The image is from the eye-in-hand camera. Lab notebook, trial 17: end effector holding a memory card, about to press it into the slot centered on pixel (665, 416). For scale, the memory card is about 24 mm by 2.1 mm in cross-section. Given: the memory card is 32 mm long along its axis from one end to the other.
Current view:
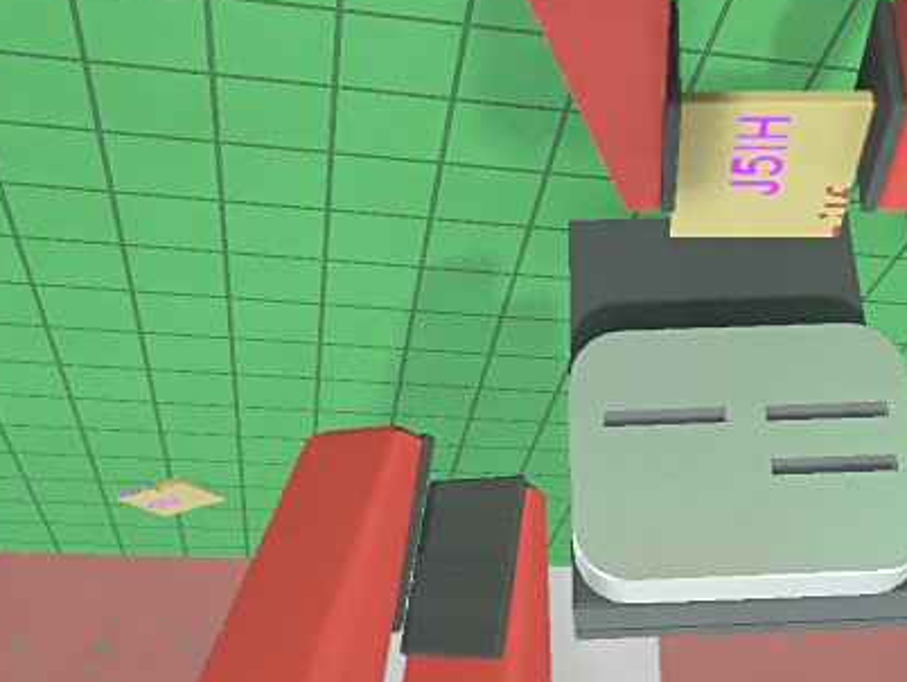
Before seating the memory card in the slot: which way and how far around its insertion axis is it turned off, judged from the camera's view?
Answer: clockwise 2°

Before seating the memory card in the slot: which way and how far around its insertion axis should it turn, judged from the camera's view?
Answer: counterclockwise 2°

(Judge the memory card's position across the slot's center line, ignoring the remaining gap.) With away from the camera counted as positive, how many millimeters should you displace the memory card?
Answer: 5.6 mm

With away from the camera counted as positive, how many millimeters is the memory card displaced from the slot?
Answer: -5.6 mm

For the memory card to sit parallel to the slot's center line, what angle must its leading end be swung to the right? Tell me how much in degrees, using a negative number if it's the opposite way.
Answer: 0

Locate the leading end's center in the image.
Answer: [753, 231]

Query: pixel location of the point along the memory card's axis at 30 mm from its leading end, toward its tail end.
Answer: [773, 106]

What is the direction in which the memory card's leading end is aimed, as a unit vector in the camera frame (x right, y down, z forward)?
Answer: [0.00, 0.57, 0.82]

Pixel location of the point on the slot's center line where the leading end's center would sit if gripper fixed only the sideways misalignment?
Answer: [680, 189]

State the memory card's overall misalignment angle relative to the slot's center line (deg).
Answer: 0°
